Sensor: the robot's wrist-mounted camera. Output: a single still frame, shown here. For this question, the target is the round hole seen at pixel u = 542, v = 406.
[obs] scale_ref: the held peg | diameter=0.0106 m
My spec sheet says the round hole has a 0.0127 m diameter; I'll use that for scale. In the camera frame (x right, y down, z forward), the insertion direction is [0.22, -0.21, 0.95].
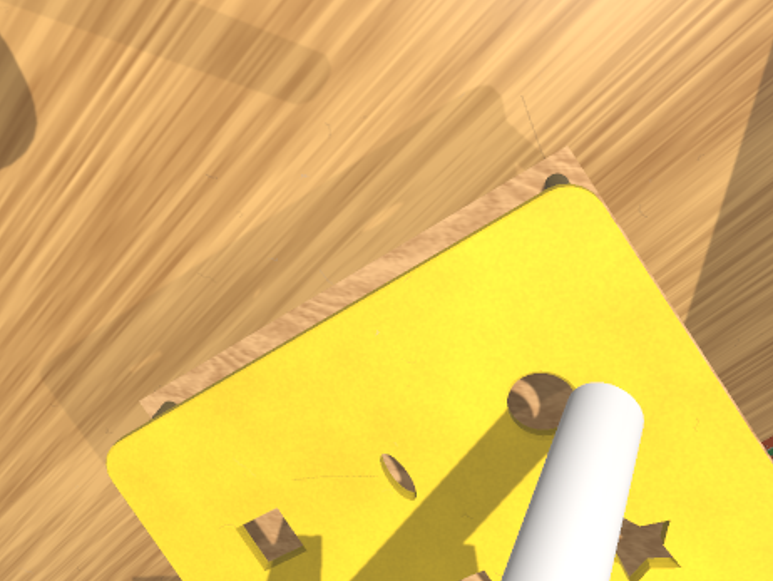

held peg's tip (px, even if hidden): (606, 408)
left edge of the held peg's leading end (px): (579, 407)
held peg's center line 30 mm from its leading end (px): (563, 554)
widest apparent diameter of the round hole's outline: 71 px
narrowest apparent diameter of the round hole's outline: 62 px
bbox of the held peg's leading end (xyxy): [579, 385, 633, 430]
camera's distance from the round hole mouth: 15.7 cm
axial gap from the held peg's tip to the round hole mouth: 27.4 mm
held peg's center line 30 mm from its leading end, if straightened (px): (648, 538)
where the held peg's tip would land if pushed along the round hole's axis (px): (582, 336)
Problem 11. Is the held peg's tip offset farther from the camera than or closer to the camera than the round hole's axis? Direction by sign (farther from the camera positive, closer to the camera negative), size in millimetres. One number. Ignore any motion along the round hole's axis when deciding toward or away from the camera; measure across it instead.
-12.3
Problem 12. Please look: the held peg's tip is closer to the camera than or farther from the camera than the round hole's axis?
closer
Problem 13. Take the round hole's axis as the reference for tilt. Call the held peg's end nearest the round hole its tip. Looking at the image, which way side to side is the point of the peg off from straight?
Right
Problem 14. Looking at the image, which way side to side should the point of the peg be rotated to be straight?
Left
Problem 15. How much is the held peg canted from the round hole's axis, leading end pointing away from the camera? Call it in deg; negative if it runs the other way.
-4
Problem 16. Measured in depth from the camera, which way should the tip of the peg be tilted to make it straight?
Away from the camera
